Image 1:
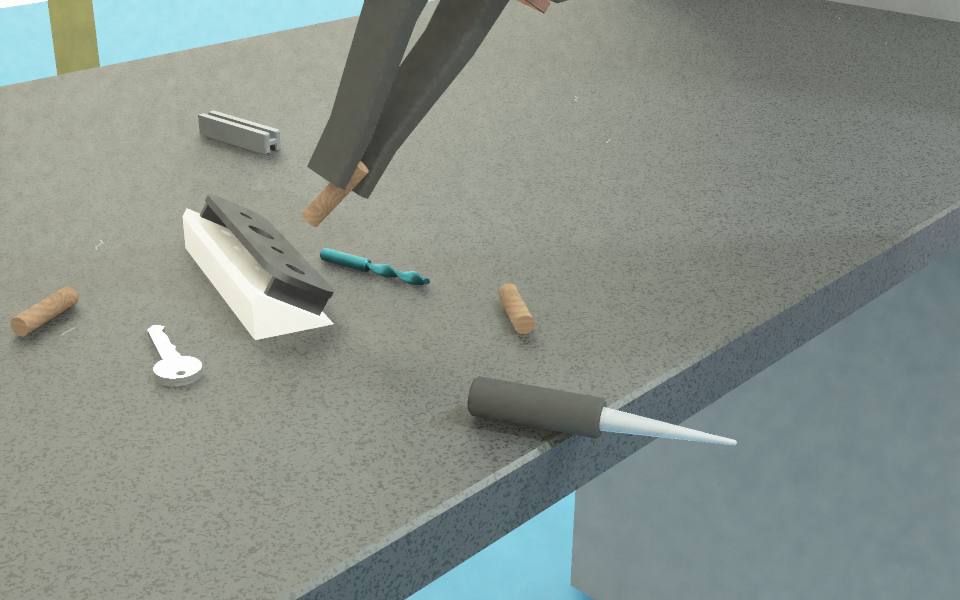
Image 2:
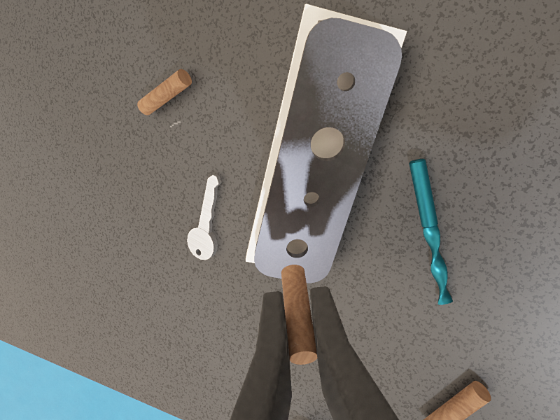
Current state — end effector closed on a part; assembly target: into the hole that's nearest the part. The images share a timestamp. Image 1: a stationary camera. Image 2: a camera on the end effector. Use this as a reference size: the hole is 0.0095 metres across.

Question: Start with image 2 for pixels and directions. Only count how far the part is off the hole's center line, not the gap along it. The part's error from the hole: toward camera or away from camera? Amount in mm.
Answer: Toward camera, 3.5 mm.
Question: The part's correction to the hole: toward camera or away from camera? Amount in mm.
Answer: Away from camera, 3.5 mm.
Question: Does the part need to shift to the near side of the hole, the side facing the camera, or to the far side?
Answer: far
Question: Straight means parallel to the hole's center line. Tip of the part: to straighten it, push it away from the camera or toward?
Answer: Away
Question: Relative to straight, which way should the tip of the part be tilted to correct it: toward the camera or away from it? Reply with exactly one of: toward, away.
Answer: away
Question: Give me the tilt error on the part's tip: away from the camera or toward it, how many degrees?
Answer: Toward the camera, 19°
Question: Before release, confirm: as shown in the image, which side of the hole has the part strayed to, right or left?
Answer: Left
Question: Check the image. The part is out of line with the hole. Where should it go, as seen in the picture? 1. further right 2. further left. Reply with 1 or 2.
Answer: 1
